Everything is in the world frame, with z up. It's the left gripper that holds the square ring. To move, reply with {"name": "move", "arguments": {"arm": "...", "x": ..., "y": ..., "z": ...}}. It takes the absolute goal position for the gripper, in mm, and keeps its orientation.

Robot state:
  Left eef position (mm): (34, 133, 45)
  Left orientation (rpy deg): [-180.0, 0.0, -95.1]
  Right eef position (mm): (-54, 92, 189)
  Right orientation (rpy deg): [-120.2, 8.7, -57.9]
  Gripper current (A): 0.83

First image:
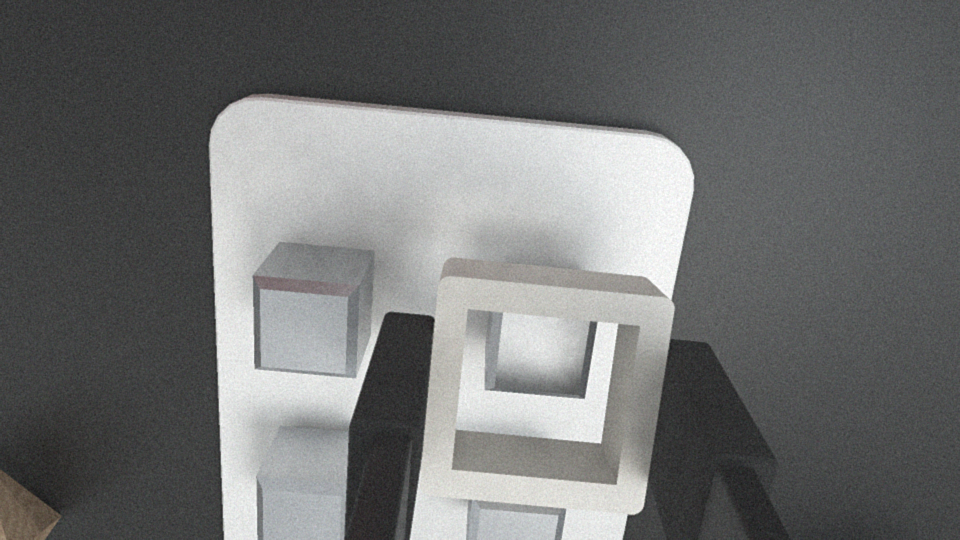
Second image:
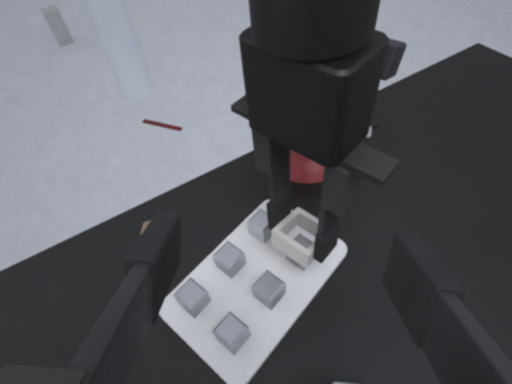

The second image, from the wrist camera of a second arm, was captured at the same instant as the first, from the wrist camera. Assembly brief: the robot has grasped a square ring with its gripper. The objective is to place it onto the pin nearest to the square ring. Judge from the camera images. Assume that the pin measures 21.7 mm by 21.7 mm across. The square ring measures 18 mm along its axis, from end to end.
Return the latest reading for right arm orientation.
[-120.2, 8.7, -57.9]
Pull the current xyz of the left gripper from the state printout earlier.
(34, 133, 45)
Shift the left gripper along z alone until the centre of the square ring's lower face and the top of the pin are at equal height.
{"name": "move", "arguments": {"arm": "left", "x": 34, "y": 133, "z": 40}}
